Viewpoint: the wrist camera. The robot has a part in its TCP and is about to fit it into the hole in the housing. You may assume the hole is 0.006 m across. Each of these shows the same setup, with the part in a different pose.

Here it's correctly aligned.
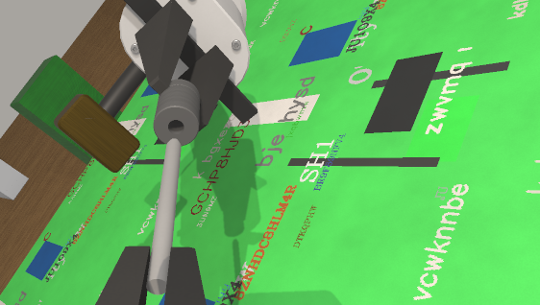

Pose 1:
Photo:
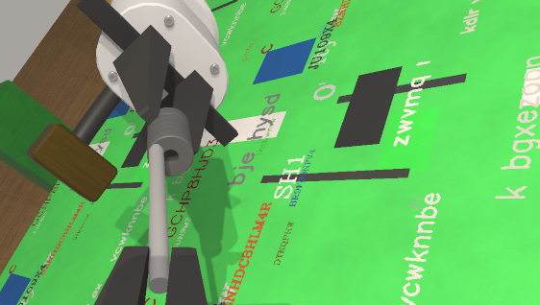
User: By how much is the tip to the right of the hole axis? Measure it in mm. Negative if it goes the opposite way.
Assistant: -5
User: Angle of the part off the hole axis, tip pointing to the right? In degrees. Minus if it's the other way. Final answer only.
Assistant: 0
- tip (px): (156, 147)
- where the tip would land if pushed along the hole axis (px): (156, 144)

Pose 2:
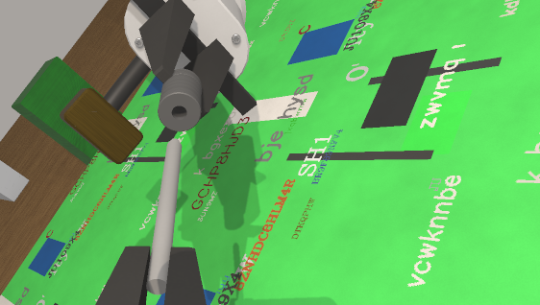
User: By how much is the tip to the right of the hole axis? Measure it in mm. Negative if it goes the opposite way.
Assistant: 0
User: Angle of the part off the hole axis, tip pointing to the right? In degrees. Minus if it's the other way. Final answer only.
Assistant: 0
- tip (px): (174, 142)
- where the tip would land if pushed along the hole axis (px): (178, 112)

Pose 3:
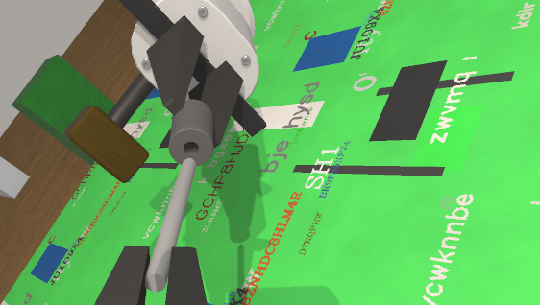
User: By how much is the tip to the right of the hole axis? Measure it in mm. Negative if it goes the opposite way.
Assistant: 0
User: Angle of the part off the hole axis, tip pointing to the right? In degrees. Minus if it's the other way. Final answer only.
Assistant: 5
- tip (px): (190, 162)
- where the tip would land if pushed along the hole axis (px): (191, 146)

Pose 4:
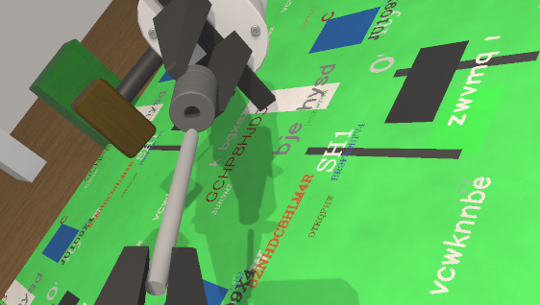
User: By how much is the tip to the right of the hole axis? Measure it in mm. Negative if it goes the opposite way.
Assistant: 1
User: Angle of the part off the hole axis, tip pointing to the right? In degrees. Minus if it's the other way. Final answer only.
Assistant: 3
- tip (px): (192, 132)
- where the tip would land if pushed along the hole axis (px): (194, 115)

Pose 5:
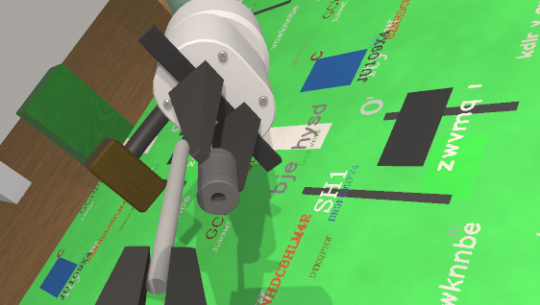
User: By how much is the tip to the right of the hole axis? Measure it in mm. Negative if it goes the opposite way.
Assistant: -13
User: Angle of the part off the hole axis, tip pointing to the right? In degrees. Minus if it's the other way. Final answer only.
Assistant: 3
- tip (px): (182, 143)
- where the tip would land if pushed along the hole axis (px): (183, 131)

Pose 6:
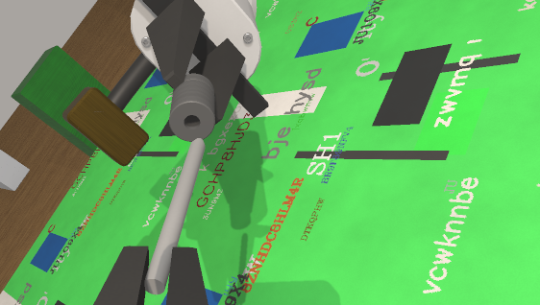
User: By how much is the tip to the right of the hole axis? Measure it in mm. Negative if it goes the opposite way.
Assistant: 3
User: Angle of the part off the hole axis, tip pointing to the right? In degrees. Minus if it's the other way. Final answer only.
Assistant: 8
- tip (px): (199, 141)
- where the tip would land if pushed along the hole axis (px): (199, 125)

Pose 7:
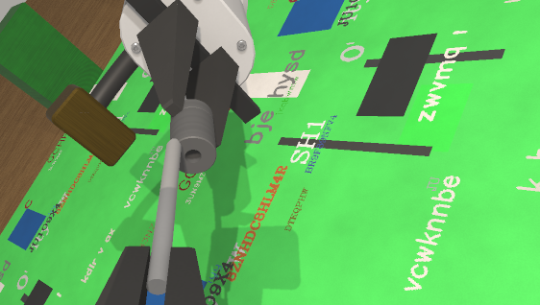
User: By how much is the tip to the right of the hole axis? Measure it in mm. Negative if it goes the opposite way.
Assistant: -7
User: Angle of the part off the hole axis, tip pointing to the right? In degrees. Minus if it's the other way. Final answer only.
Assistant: 3
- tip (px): (174, 142)
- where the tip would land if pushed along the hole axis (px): (174, 141)
